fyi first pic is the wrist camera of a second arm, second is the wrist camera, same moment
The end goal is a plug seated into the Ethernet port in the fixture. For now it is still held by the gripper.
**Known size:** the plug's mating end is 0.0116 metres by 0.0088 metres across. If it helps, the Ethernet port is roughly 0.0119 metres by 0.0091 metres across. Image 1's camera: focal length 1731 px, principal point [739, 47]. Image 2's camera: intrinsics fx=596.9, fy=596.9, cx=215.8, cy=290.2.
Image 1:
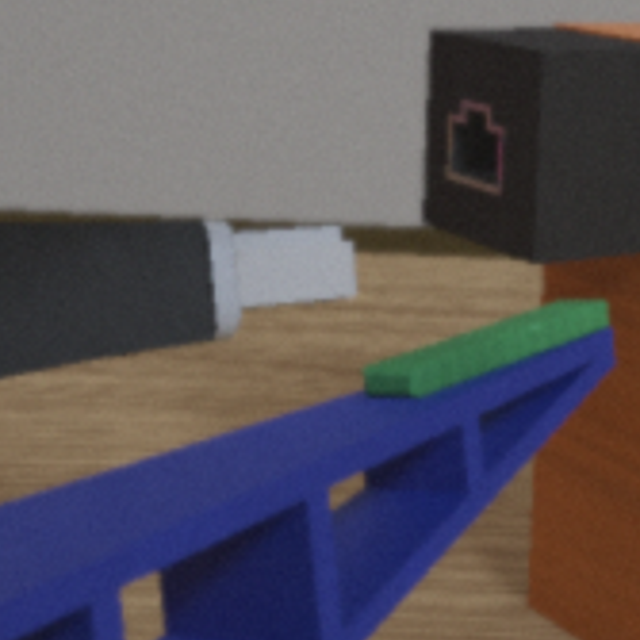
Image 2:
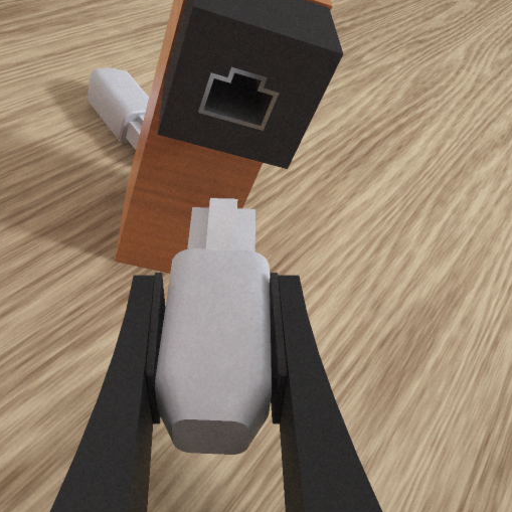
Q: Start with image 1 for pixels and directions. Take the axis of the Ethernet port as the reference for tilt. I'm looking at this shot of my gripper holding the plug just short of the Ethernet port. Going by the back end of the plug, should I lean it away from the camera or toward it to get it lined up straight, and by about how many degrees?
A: Toward the camera, 3°
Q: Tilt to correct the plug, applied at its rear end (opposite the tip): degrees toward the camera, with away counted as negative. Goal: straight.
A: 3°
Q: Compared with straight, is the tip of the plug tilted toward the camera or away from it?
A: The tip is tilted 3° toward the camera.
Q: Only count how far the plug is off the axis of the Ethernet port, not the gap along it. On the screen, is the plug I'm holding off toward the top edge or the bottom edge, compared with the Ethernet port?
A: bottom
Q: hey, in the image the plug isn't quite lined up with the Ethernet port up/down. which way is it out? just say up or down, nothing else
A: down
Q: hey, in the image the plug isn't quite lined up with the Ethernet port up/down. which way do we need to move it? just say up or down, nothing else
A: up
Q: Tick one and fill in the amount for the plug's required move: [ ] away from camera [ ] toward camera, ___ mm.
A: Toward camera, 1.7 mm
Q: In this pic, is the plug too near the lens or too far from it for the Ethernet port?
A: Too far
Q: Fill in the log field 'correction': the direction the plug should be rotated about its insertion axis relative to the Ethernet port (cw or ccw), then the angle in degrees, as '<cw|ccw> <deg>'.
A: cw 17
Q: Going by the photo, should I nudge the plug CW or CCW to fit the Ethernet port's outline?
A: Nudge it 17° CW.
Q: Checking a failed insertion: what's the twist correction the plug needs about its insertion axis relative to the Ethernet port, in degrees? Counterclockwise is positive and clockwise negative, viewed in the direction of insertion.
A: -17°
